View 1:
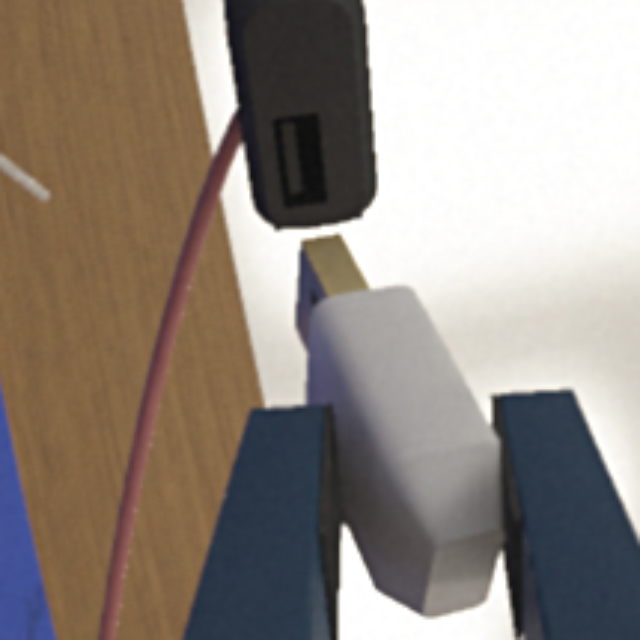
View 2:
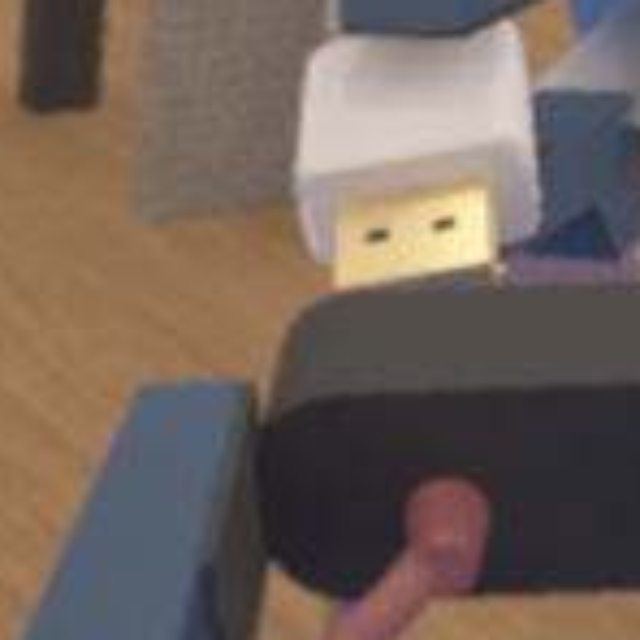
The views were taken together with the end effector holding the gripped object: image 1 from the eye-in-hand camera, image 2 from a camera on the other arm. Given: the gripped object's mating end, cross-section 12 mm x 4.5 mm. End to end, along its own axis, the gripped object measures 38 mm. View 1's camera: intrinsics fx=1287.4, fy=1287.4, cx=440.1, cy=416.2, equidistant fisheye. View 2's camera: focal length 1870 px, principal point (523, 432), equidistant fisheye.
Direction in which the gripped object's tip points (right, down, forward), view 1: [-0.37, -0.71, 0.60]
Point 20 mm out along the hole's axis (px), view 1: (320, 285)
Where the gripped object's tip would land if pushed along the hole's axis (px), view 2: (408, 395)
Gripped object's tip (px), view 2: (416, 297)
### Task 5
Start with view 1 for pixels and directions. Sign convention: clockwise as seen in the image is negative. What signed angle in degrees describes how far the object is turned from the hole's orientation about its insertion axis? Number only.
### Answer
-9
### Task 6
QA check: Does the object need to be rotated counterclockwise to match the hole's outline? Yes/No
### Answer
Yes
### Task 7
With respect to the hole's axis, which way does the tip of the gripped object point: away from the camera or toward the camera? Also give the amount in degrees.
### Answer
Toward, 1°
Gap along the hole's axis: 15.8 mm
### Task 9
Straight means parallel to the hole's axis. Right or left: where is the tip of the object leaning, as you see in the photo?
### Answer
left
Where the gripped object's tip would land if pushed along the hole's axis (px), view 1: (301, 183)
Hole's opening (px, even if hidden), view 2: (452, 391)
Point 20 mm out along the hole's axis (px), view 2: (457, 271)
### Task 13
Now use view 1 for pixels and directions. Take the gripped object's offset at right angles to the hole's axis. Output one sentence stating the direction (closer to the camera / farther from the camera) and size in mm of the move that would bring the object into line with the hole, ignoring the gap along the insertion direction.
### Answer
Move it 3.0 mm closer to the camera.
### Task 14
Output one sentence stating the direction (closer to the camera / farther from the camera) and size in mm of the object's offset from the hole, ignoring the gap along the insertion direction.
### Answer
The object is 3.0 mm farther from the camera.
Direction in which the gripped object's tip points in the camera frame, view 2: [0.04, 0.65, -0.75]
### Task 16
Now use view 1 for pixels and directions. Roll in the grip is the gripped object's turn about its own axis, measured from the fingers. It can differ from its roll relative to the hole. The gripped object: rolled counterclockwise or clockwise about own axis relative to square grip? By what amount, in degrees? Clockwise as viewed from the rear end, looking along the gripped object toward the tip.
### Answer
Clockwise, 9°
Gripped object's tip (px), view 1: (316, 279)
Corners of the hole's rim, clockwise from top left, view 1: (271, 118), (318, 112), (328, 202), (284, 208)
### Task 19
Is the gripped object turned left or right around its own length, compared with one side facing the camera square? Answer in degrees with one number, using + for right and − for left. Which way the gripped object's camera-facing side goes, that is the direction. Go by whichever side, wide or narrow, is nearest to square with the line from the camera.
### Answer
22
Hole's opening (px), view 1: (300, 161)
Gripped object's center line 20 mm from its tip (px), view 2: (418, 154)
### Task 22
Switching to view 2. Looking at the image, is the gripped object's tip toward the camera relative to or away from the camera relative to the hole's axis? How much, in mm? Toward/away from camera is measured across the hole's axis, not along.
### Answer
Away, 0.5 mm
